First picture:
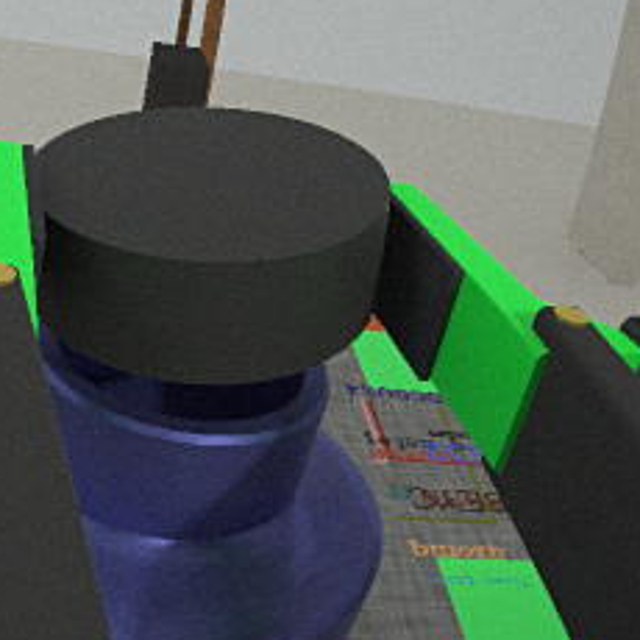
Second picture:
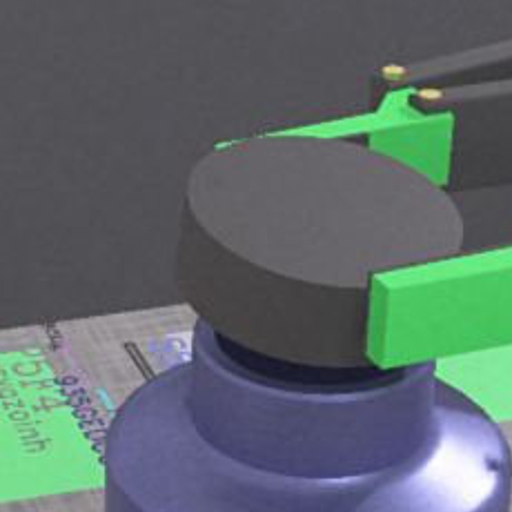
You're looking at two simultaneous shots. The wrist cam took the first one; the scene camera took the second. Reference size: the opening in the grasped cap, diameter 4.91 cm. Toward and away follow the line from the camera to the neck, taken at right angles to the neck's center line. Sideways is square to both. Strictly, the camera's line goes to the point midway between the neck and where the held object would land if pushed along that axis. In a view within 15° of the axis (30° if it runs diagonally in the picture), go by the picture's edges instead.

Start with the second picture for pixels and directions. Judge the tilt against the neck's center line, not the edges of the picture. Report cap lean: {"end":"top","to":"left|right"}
{"end":"top","to":"right"}

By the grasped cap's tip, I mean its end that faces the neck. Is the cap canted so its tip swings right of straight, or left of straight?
Left

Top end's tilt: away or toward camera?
toward

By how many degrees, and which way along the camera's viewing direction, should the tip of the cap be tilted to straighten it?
6.4° toward the camera

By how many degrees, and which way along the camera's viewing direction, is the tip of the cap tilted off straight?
6.4° away from the camera

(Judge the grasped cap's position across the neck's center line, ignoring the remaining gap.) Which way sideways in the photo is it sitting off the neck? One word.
left

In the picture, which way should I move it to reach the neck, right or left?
right

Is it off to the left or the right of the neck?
left
